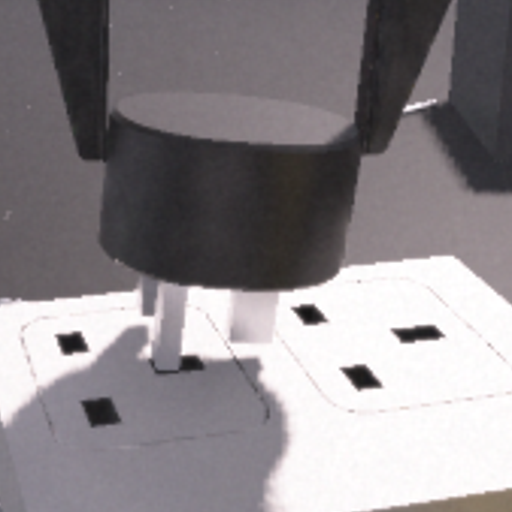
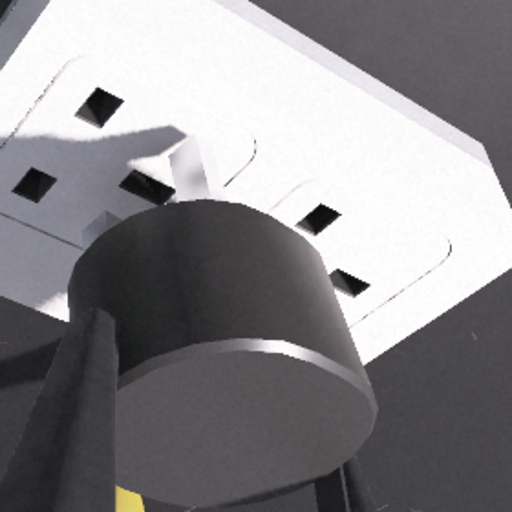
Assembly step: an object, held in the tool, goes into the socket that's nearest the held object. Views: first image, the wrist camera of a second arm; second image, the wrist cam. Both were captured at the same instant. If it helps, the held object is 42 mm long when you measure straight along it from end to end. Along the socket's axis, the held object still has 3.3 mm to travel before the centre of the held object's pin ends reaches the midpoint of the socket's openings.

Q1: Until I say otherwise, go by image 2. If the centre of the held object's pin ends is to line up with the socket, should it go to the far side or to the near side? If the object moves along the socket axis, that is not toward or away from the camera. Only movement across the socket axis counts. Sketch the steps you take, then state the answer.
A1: Image 2: leading end at (183, 209), socket at (112, 171)
Image 1: leading end at (207, 338), socket at (137, 369)
Let g be the gap along the axis, d the offset away from image 2's camera, and s the offset to the right in image 2
s ≈ 12.8 mm
In image 2 it looks 5.8 mm out along the axis: 0.71 g + 0.7 d - 0.05 s = 5.8
In image 1 it looks 6.1 mm out along the axis: 0.83 g - 0.36 d + 0.42 s = 6.1
Solving: g = 3.4 mm, d = 5.8 mm
Final answer: near side

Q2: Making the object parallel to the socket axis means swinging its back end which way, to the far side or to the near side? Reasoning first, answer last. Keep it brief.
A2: If it were straight, the object would be seen about 48° from end-on
It's seen about 47° from end-on
Its back end leans 48 - 47 = 1° to the near side, so its leading end points to the far side
Final answer: far side

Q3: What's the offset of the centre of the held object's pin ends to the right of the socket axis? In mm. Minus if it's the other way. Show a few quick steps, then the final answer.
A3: Leading end at (183, 209), socket at (112, 171)
Gap along the axis ≈ 3.3 mm
Pushed straight in, it lands at (183, 195)
Its miss has a component of 71.6 px right
Scale that way ≈ 5.61 px/mm
Offset = 71.6 / 5.61 = 12.8 mm
Final answer: 12.8

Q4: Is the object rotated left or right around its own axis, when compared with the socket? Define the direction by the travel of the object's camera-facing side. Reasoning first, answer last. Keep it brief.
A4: Across its leading end, its midline runs from (129, 253) to (241, 162)
Matched to the socket, that would run from (139, 258) to (230, 156)
So it's rolled about 10° right
Final answer: right

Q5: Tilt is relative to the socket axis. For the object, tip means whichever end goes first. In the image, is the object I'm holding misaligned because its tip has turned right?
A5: No

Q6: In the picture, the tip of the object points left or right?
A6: left
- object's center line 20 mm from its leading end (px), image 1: (220, 236)
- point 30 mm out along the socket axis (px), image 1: (141, 220)
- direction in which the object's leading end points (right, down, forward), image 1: [-0.07, 0.95, 0.30]
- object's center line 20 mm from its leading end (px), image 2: (202, 302)
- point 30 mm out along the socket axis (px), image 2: (99, 318)
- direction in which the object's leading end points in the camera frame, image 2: [-0.14, -0.59, 0.80]
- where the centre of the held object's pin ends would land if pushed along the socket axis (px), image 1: (206, 354)

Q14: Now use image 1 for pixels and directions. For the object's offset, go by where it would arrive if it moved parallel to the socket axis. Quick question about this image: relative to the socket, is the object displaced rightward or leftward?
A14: It's displaced rightward.

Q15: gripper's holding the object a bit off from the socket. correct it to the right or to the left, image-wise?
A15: to the left
